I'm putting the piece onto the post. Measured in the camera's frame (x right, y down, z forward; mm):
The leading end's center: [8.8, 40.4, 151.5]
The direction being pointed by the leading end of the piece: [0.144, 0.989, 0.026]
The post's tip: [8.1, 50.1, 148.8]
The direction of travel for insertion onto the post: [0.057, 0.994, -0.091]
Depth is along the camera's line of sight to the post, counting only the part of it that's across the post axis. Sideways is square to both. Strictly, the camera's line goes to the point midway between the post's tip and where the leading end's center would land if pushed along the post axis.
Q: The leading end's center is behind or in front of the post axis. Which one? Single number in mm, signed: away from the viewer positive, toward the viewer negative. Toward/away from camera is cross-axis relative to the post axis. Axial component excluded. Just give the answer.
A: 1.8
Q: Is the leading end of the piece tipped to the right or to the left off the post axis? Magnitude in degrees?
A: Right, 5°
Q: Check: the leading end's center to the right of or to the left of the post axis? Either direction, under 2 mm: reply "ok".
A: ok
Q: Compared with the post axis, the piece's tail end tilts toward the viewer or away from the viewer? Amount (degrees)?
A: Toward, 7°
